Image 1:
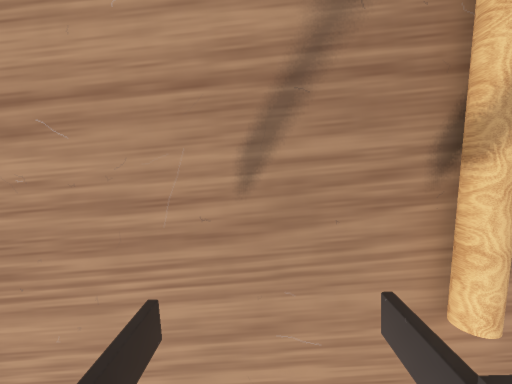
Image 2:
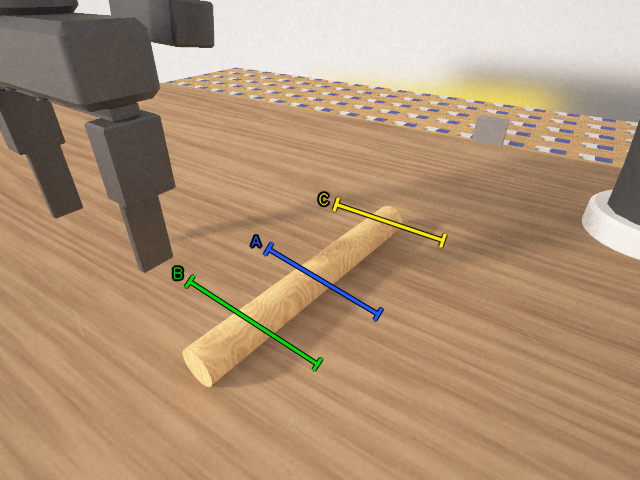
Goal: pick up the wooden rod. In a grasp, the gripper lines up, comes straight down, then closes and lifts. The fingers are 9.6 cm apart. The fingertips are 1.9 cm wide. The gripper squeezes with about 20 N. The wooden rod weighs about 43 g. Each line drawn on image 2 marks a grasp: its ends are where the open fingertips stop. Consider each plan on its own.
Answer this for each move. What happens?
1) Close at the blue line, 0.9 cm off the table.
It's held firmly, and lifts cleanly.
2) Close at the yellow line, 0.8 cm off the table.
It's held firmly, and lifts cleanly.
